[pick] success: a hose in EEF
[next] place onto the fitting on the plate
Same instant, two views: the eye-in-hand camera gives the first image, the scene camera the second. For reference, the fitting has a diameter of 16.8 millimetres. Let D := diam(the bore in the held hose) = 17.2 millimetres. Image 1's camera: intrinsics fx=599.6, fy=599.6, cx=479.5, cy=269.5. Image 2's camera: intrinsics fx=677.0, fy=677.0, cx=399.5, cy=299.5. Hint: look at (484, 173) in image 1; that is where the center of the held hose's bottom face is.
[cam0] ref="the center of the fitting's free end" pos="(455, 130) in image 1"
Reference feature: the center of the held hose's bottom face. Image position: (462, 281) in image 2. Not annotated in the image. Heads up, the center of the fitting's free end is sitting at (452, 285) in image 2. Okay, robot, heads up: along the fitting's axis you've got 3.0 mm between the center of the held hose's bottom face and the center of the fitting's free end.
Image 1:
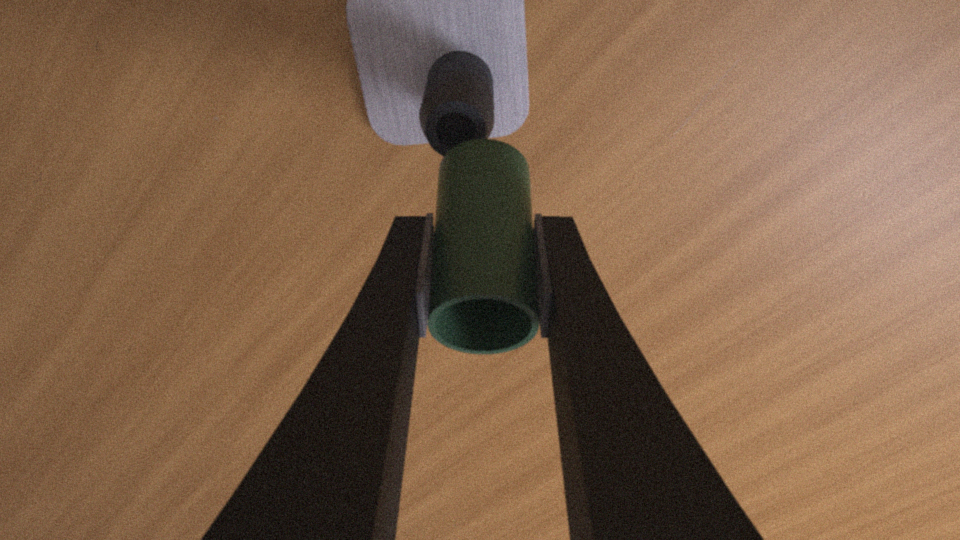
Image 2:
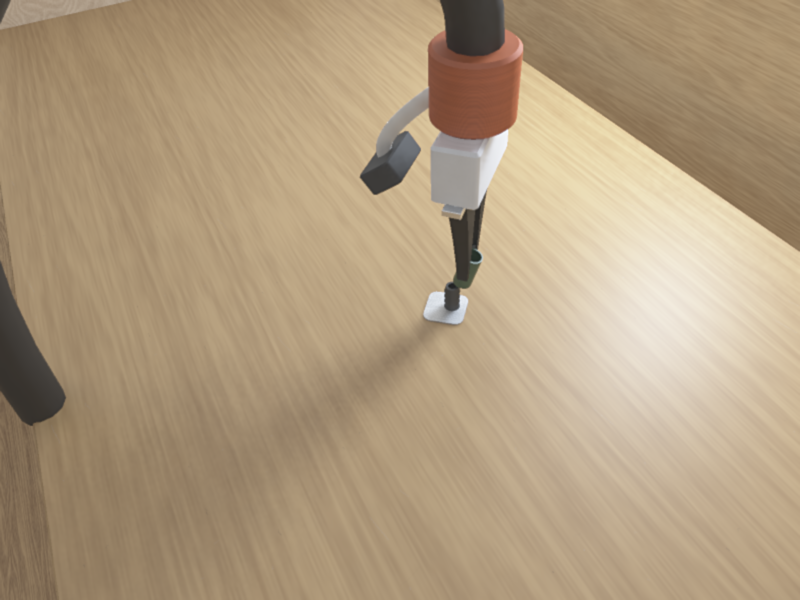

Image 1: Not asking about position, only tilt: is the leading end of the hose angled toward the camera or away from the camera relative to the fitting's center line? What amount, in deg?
toward, 16°

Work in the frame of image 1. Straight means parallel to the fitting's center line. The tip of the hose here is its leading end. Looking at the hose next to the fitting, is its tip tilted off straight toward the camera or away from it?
Its tip is tilted off toward the camera.
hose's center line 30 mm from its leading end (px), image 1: (483, 284)

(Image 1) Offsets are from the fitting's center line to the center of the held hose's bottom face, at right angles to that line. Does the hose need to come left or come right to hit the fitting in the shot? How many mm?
Left, 7 mm
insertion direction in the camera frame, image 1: [0.01, -0.59, 0.80]
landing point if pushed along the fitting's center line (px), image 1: (484, 167)
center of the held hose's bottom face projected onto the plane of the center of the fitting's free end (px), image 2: (462, 283)
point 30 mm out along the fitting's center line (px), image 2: (452, 264)

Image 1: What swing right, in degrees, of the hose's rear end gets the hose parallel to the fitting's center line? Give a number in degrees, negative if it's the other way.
-1

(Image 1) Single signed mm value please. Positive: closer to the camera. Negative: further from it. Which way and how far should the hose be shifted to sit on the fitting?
8

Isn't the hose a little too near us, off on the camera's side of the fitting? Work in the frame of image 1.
No
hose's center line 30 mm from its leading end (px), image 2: (470, 262)
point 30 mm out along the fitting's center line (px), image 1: (448, 201)
